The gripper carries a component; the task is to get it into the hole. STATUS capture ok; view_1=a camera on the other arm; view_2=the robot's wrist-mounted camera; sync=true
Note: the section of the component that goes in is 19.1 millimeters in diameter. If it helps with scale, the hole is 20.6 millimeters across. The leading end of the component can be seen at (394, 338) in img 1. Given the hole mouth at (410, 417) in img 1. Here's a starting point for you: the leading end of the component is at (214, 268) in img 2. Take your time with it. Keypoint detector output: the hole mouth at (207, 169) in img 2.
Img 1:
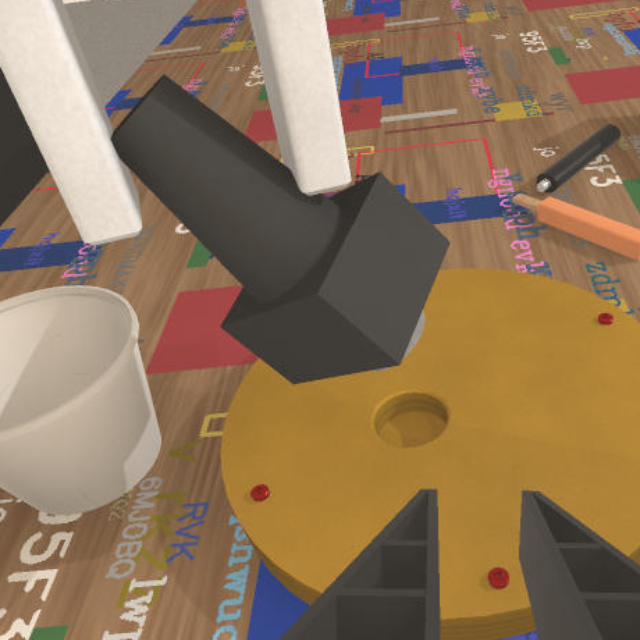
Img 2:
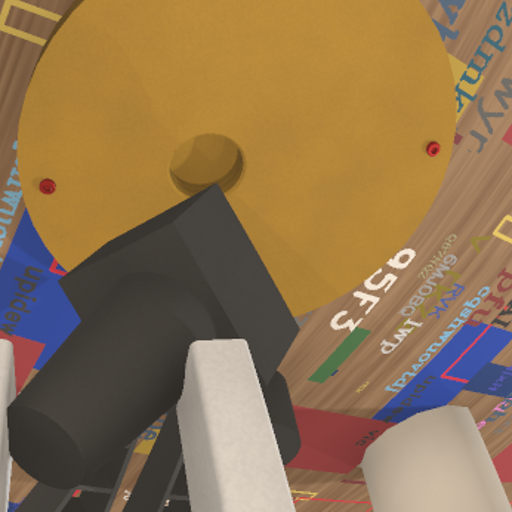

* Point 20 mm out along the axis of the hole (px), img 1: (400, 363)
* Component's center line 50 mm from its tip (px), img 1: (217, 181)
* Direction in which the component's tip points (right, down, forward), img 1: [0.62, 0.54, 0.57]
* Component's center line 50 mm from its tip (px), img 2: (102, 388)
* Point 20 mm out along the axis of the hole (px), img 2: (218, 211)
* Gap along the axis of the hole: 3.38 cm
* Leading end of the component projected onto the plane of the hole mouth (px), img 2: (196, 189)
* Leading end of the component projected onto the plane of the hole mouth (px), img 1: (411, 435)

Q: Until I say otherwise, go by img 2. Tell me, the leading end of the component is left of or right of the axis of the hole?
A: Left

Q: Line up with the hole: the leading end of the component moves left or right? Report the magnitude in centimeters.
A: Right, 0.42 cm

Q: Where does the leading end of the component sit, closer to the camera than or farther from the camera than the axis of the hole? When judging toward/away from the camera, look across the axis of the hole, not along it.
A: Farther

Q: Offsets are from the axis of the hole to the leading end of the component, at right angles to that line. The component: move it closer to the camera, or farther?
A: Closer

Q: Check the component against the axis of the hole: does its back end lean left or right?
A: Left

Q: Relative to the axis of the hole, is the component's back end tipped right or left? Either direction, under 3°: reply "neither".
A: Left

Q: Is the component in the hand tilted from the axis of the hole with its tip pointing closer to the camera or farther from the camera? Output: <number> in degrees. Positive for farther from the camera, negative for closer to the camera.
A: +22.1

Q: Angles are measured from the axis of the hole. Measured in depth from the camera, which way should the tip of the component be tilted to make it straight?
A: Toward the camera

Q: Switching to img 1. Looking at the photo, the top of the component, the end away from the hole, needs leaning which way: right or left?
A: right

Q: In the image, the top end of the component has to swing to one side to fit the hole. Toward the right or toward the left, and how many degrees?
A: Toward the right, 32.9°

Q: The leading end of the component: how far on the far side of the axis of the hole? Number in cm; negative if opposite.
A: -0.69

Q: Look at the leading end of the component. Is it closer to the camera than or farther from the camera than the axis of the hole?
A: Closer
